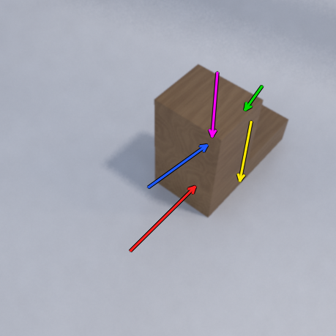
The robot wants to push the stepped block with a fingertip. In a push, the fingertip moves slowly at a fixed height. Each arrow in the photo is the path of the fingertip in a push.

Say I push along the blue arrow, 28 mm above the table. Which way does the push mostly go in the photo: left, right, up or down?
right

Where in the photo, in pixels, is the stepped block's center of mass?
(213, 141)

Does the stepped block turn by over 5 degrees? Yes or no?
No
